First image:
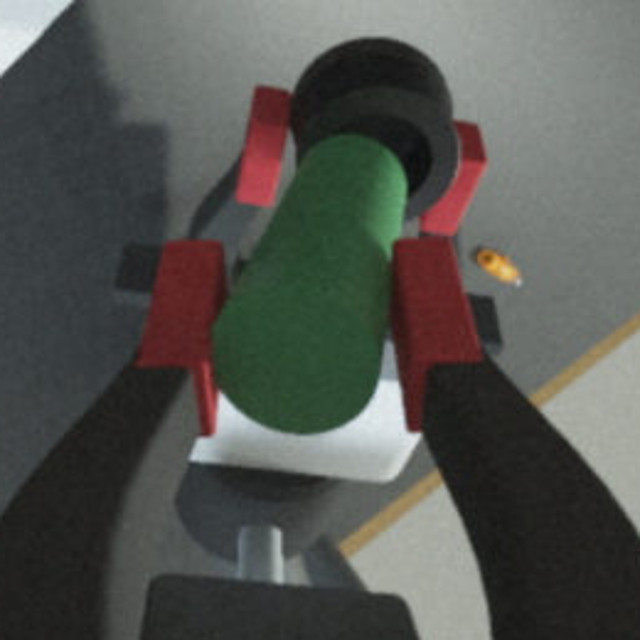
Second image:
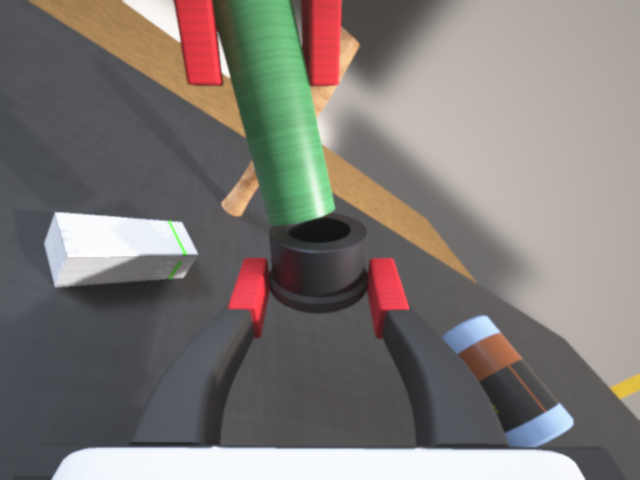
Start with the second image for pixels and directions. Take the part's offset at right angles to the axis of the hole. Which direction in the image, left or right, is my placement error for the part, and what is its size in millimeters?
Left, 5.8 mm

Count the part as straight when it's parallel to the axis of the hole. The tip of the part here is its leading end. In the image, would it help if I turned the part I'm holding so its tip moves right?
No

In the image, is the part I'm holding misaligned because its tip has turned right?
Yes

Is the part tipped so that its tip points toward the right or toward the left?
Its tip points toward the right.

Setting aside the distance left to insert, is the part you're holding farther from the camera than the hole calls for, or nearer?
Nearer

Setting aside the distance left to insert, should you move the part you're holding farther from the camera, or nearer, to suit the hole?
Farther

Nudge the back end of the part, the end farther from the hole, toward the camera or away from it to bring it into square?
Toward the camera

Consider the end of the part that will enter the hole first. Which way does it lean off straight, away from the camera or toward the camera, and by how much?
Toward the camera, 10°

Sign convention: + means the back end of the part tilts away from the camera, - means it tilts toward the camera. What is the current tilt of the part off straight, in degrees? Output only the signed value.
+10
